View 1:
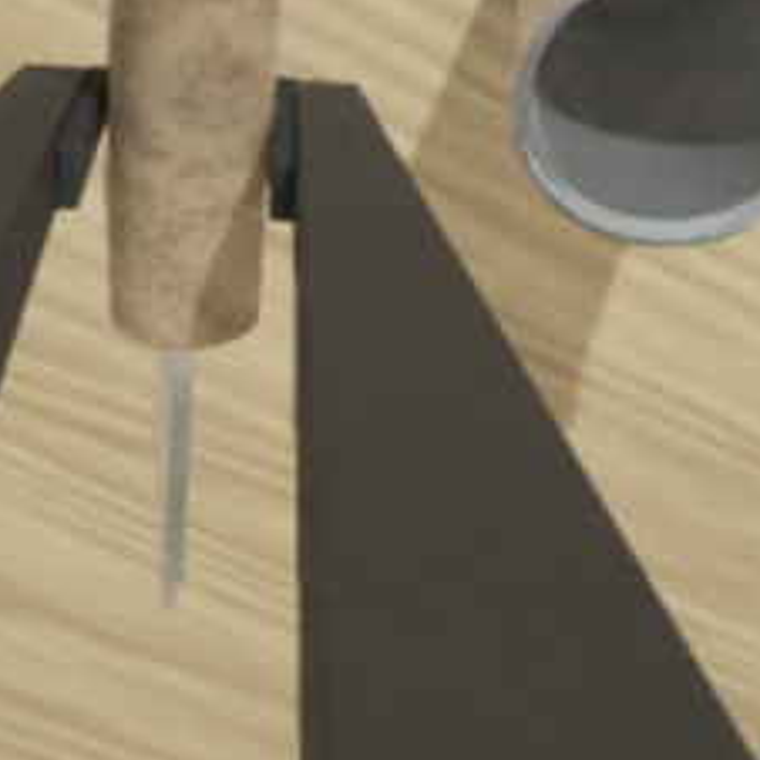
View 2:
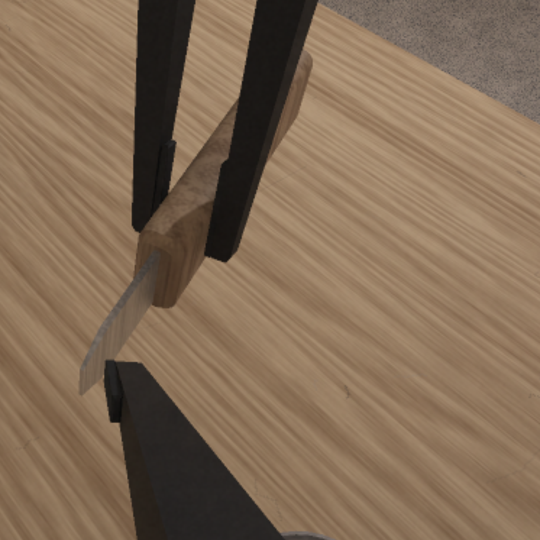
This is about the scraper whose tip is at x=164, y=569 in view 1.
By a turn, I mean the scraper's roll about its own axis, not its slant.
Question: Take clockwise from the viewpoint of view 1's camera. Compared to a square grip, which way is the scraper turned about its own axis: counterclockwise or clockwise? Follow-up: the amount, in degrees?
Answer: Counterclockwise, 7°
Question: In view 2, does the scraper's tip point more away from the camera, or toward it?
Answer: Toward
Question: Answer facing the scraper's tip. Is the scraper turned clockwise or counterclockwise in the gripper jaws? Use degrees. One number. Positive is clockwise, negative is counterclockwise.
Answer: 7
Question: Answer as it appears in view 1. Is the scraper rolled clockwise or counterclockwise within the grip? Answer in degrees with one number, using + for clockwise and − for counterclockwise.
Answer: -7
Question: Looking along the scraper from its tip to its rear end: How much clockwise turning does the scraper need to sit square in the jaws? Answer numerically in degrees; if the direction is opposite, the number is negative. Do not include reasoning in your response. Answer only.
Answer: -7
